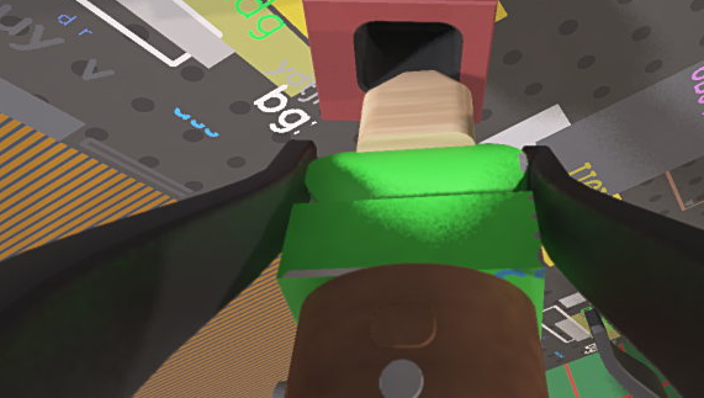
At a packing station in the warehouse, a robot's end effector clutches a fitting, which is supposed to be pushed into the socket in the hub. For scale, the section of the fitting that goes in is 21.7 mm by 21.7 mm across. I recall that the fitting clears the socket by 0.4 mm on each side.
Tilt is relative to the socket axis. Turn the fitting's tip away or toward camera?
toward
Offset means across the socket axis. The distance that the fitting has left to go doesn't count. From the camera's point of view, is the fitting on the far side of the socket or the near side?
The far side
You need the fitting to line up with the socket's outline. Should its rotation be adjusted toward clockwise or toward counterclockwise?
It should be adjusted toward clockwise.
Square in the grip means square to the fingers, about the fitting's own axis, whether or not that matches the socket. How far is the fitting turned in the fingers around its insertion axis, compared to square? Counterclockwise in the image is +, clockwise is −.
7°
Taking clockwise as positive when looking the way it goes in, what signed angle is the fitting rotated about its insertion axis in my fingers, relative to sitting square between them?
-7°
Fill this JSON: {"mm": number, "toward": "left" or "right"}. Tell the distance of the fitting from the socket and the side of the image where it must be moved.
{"mm": 3.2, "toward": "left"}
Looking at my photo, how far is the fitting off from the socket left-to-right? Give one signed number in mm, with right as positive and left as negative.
+3.2 mm
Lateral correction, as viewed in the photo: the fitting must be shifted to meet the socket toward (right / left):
Left
